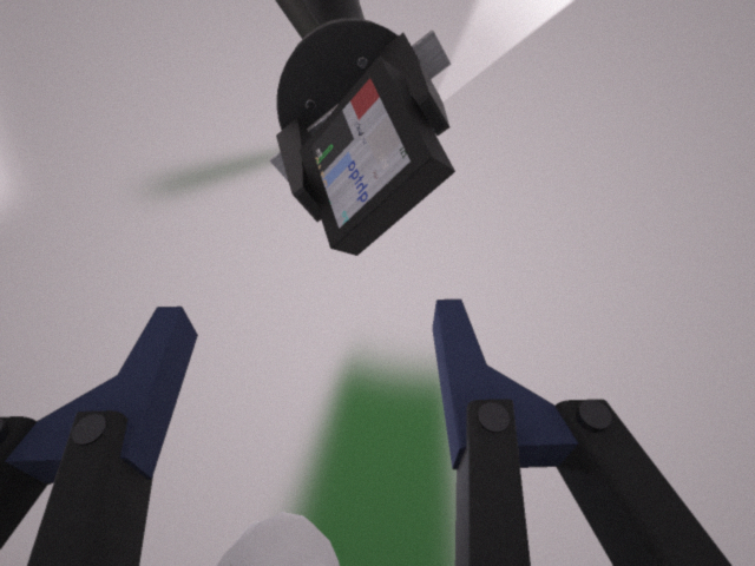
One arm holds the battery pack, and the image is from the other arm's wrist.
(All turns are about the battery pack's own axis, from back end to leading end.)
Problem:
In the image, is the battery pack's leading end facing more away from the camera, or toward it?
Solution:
Toward

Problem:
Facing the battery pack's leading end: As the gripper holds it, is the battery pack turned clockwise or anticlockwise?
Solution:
Anticlockwise
